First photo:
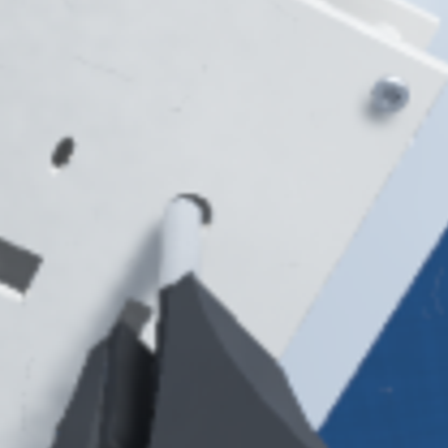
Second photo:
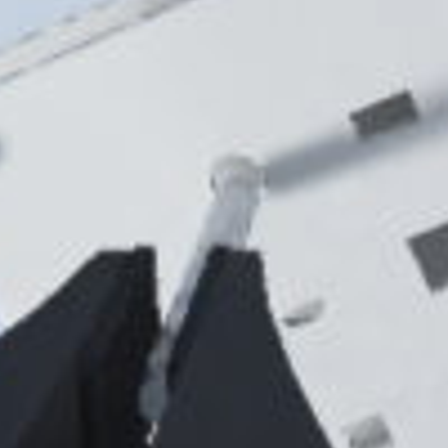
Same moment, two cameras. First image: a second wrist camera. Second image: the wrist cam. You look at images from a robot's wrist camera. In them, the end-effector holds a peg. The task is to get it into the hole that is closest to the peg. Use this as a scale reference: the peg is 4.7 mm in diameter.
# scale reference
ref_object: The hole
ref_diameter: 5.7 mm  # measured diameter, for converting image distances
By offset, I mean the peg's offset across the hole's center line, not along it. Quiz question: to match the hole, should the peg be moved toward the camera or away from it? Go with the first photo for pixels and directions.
Away from it

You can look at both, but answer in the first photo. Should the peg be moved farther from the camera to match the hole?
Yes

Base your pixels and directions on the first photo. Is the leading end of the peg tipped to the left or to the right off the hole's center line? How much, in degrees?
2 degrees left
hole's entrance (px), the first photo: (189, 215)
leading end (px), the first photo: (181, 215)
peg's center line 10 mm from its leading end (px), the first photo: (181, 248)
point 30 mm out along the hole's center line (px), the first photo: (174, 332)
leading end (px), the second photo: (237, 196)
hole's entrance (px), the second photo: (238, 179)
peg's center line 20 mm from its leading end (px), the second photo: (212, 267)
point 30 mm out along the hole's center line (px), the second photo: (217, 288)
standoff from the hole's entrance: 2.0 mm
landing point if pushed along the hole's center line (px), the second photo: (239, 190)
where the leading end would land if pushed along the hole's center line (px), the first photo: (182, 209)

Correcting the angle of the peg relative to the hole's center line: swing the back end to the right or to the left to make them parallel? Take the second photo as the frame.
right
